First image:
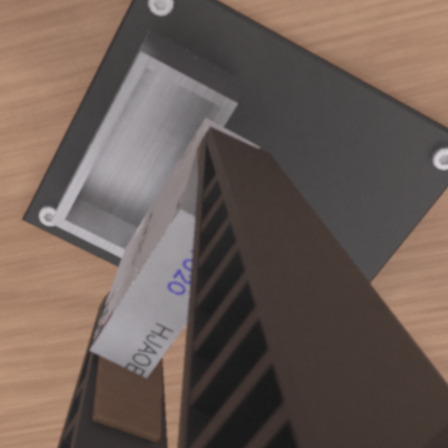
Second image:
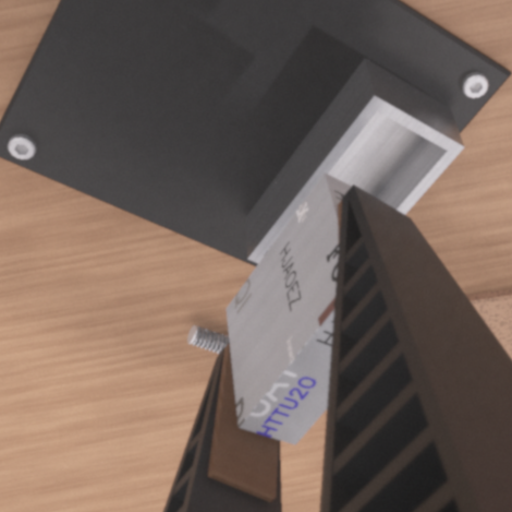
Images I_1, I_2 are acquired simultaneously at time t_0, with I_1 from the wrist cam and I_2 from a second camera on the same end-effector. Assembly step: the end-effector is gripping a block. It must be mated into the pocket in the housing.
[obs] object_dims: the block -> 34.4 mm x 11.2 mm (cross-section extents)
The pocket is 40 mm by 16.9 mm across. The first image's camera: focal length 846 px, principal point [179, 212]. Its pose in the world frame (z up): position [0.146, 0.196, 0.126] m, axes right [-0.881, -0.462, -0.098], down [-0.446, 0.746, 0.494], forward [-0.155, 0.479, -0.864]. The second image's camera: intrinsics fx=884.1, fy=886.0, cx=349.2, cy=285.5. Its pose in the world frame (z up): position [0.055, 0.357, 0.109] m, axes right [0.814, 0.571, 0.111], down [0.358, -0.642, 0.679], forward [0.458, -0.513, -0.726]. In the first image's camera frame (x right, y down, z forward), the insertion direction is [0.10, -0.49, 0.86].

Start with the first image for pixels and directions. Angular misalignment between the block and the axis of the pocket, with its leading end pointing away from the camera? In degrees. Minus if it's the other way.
-4
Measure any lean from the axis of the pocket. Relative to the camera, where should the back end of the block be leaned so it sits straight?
Toward the camera
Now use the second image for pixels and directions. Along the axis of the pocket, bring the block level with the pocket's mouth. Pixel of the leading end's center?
[293, 205]
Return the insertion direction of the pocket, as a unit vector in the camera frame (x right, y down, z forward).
[-0.11, -0.68, 0.73]
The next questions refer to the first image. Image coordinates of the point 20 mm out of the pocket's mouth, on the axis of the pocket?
[124, 214]
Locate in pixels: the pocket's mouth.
[139, 166]
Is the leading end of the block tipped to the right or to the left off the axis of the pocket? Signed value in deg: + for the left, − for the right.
-2
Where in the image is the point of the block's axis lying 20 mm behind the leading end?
[172, 262]
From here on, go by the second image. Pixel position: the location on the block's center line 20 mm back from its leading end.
[314, 326]
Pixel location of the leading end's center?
[298, 254]
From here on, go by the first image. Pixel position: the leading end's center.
[189, 200]
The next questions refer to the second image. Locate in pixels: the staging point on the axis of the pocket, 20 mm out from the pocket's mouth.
[364, 272]
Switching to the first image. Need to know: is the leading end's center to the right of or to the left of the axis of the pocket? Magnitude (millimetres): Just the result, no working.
Right, 11.2 mm
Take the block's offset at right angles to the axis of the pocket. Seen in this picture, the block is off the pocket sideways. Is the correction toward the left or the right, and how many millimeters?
Toward the left, 11.2 mm
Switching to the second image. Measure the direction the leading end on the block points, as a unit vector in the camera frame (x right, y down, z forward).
[-0.17, -0.63, 0.76]
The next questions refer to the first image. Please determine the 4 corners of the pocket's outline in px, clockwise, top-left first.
[146, 67], [221, 107], [133, 253], [64, 219]
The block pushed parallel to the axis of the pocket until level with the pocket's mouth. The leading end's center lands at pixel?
[195, 165]
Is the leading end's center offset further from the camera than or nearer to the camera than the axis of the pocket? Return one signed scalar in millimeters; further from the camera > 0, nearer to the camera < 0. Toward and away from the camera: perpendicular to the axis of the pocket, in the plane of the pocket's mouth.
-3.2
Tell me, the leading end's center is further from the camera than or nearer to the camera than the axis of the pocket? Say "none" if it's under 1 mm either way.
Nearer
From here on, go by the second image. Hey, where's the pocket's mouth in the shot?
[352, 205]
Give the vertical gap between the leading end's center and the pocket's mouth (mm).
14.7 mm
